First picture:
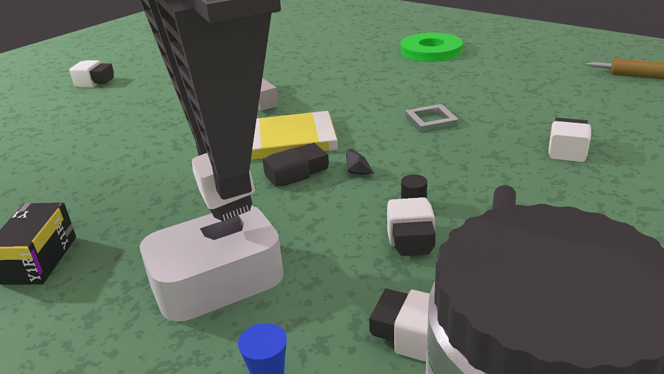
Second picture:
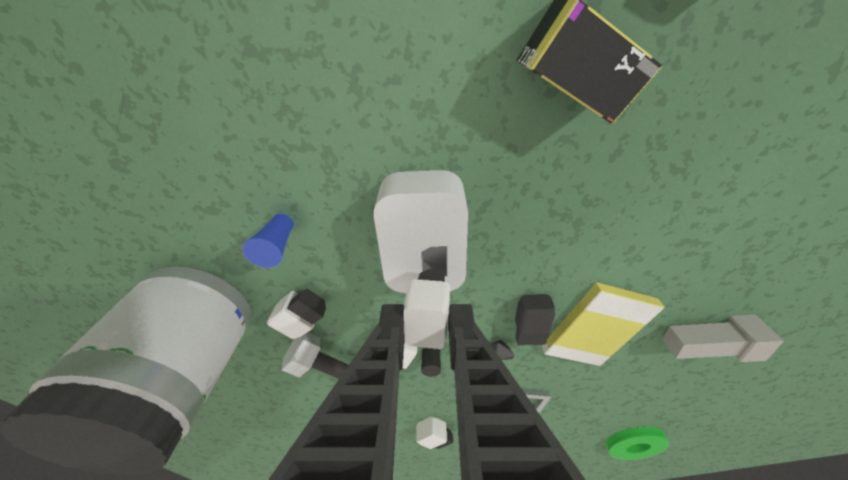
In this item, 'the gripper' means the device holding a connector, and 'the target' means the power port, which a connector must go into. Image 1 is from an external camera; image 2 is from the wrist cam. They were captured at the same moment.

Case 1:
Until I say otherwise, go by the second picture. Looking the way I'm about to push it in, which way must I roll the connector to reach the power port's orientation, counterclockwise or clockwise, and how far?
Counterclockwise, 2°.
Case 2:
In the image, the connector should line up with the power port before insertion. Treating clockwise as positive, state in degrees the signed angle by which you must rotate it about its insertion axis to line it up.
-2°
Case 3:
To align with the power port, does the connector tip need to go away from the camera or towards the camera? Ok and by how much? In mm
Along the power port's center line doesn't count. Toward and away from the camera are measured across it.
towards, 5 mm
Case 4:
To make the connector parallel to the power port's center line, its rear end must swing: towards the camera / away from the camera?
away
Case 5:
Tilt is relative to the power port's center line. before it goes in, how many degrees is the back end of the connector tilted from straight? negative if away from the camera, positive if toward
+7°
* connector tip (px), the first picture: (232, 208)
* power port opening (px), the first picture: (223, 228)
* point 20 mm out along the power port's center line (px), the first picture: (216, 192)
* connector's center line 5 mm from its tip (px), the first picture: (230, 200)
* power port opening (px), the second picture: (434, 262)
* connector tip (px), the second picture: (432, 285)
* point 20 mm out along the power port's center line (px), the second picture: (435, 292)
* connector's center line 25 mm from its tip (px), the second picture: (425, 323)
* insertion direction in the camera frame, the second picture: [0.00, -0.58, 0.81]
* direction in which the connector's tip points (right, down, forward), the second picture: [0.12, -0.48, 0.87]
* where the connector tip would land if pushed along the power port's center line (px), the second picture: (431, 270)
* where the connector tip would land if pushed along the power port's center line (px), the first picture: (235, 226)
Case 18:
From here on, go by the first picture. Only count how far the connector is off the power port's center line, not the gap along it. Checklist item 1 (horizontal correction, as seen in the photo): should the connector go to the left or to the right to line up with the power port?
Left
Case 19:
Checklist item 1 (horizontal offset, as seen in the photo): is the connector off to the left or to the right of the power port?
Right
